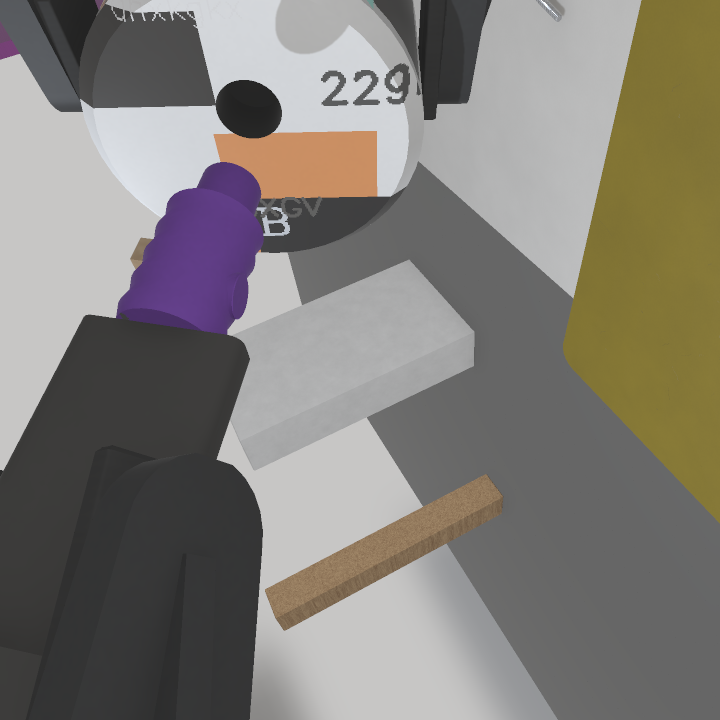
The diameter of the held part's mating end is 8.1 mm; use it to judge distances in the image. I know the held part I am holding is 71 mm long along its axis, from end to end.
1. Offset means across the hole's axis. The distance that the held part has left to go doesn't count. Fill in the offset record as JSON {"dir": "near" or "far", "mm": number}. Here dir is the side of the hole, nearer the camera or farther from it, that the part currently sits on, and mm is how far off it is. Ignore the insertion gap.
{"dir": "far", "mm": 3.9}
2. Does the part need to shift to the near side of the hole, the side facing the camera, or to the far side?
near
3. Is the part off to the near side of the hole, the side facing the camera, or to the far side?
far
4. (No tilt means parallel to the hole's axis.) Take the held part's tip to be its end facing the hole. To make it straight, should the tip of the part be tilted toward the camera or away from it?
The tip should be tilted 6° away from the camera.
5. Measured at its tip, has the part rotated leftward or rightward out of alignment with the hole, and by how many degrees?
Rightward, 9°
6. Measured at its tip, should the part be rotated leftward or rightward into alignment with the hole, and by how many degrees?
Leftward, 9°
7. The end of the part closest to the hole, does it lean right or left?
It leans right.
